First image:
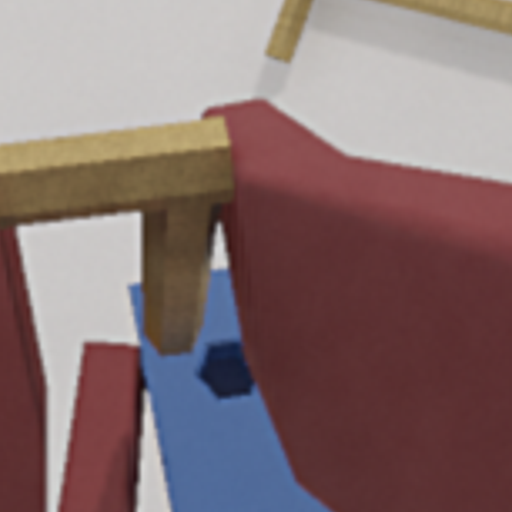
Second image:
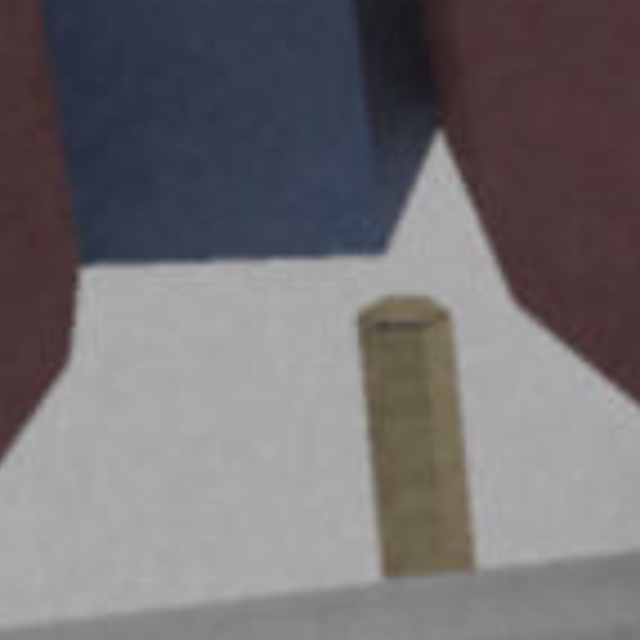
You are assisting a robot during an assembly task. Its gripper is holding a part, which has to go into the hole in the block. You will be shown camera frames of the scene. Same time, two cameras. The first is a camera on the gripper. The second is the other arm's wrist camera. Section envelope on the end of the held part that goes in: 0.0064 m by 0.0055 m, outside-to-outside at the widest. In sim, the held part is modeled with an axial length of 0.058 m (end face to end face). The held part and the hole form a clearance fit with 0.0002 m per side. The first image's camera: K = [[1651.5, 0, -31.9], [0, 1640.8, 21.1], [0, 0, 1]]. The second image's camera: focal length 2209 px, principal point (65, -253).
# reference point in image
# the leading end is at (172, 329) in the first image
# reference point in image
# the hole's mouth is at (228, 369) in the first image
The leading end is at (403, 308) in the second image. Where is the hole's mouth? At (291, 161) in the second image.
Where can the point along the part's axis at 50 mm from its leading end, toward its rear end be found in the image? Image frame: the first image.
(182, 184)
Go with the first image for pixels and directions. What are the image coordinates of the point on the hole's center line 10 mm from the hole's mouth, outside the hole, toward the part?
(229, 349)
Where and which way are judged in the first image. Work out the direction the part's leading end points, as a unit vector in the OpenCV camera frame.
[0.10, 0.39, 0.91]
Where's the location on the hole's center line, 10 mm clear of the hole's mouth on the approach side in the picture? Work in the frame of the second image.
(313, 308)
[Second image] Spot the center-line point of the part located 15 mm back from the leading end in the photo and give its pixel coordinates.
(424, 525)
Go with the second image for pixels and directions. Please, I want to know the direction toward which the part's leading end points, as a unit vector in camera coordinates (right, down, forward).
[-0.11, -0.99, -0.10]
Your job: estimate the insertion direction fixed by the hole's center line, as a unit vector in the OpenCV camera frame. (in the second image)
[-0.15, -0.98, -0.11]
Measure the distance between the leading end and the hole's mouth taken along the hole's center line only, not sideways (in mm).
11.3 mm
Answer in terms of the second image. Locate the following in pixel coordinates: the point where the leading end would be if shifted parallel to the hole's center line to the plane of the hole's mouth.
(380, 143)
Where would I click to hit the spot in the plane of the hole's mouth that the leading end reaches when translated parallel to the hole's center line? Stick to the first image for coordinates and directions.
(175, 354)
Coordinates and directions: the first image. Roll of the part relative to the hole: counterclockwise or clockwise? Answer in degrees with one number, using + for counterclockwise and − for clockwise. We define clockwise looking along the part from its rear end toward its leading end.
-3
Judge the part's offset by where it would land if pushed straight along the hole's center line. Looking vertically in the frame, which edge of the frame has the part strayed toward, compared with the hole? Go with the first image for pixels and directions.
The top edge
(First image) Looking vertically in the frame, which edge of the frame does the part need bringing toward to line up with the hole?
The bottom edge
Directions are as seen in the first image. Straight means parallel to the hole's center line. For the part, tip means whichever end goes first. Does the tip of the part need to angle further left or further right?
Further right
